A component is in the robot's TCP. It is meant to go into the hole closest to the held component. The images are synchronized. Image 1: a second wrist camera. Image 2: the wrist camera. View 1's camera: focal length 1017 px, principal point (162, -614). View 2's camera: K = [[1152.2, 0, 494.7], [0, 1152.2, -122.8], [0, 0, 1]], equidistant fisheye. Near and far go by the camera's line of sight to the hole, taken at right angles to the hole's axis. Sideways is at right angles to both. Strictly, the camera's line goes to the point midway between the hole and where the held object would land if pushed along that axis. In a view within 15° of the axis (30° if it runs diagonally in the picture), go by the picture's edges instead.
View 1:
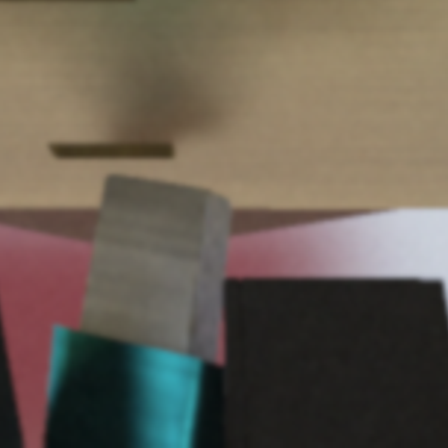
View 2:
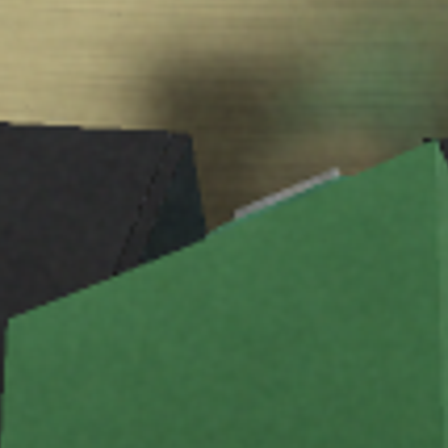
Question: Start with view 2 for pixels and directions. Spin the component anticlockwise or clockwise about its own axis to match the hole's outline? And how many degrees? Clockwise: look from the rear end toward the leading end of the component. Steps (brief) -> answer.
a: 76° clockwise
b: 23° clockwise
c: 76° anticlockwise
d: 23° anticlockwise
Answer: Across its leading end, its midline runs from (246, 238) to (348, 193)
Matched to the hole, that would run from (240, 216) to (353, 215)
So it's rolled about 23° anticlockwise
Answer: b
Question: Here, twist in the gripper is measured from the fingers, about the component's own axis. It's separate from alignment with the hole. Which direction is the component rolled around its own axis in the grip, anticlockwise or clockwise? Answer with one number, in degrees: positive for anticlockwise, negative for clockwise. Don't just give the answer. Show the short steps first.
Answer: Across its leading end, its midline runs from (246, 238) to (348, 193)
Square in the fingers, that would run from (240, 216) to (353, 215)
So it's rolled about 24° anticlockwise
Answer: +24
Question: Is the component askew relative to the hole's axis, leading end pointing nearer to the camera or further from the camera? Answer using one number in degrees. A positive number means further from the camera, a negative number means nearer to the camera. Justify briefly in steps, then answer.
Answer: Leading end at (297, 216)
30 mm back along its center line: (295, 374)
If it were straight, that would be at (193, 411)
The difference has a component of 71.0 px nearer to the camera
At about 17.94 px/mm, that's 71.0 / 17.94 = 4.0 mm
Its rear end leans asin(4.0 / 30) = 8° that way, so its leading end points further from the camera
Answer: +8
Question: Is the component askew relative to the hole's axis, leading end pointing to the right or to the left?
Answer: left
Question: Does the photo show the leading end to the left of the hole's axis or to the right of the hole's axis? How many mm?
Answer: left, 4.1 mm
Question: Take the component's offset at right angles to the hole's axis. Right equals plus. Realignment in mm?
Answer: 4.1 mm
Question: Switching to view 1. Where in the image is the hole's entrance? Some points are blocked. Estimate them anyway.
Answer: (112, 151)
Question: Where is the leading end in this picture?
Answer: (168, 186)
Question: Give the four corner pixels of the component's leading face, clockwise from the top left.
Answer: (105, 172), (206, 188), (232, 200), (133, 184)
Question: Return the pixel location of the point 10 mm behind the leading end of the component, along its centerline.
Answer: (142, 380)
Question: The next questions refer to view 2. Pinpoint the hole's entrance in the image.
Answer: (355, 223)
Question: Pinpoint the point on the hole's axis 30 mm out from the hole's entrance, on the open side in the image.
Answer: (284, 418)
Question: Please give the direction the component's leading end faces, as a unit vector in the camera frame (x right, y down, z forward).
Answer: [-0.16, 0.04, 0.99]
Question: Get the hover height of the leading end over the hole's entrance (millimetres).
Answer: 1.8 mm
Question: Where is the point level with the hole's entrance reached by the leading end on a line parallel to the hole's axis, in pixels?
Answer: (301, 208)
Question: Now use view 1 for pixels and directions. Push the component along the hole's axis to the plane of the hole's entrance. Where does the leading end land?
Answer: (168, 154)
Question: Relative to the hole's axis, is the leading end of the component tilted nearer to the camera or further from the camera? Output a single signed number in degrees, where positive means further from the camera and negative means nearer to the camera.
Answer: -5
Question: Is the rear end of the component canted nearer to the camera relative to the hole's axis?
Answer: no
